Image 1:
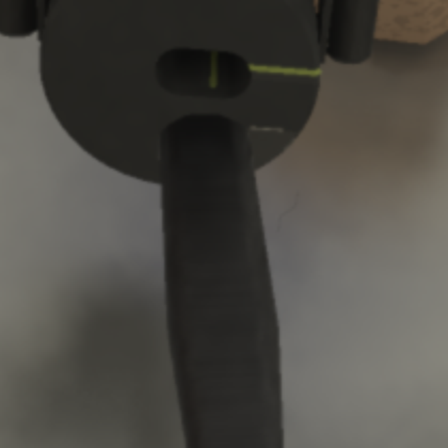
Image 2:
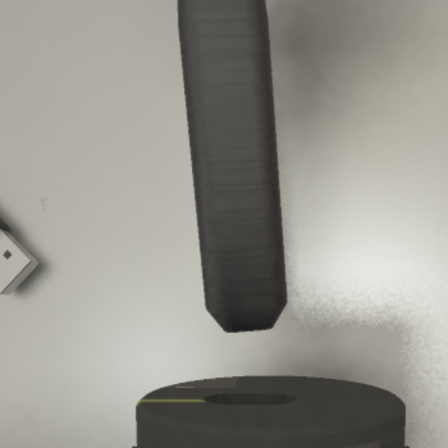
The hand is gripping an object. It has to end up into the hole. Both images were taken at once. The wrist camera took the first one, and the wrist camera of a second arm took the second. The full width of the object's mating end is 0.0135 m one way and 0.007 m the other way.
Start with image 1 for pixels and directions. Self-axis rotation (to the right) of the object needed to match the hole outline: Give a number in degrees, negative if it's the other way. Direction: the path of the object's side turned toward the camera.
4

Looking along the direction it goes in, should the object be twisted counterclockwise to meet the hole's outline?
No.

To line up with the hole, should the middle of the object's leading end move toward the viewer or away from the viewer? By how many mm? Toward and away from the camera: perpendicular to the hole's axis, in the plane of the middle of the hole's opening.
Toward, 2.0 mm

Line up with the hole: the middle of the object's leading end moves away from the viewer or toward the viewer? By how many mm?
Toward, 2.0 mm

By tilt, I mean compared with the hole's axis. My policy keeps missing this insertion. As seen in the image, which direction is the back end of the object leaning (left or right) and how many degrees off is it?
Right, 5 degrees

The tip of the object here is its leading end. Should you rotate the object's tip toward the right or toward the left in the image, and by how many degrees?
Toward the right, 5°

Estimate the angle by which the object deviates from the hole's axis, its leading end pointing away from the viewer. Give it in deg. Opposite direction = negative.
4

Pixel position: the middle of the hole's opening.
[203, 73]

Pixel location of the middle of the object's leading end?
[202, 126]

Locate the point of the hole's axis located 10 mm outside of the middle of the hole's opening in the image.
[201, 110]

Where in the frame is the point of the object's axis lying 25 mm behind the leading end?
[212, 224]

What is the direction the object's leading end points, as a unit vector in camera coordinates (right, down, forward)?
[-0.11, -0.65, 0.75]

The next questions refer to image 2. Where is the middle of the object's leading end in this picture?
[248, 329]

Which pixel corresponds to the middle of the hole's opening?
[250, 398]

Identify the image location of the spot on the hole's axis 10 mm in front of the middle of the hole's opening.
[250, 338]

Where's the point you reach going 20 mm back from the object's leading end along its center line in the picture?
[238, 205]

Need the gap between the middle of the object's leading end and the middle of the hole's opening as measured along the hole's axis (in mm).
11.3 mm

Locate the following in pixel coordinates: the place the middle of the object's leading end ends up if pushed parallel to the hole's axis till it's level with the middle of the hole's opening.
[248, 396]

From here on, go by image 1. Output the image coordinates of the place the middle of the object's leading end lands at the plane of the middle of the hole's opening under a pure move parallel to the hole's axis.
[204, 84]

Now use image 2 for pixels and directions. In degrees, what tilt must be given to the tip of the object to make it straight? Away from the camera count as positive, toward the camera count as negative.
-4°

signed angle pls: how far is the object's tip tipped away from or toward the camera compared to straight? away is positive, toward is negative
+4°
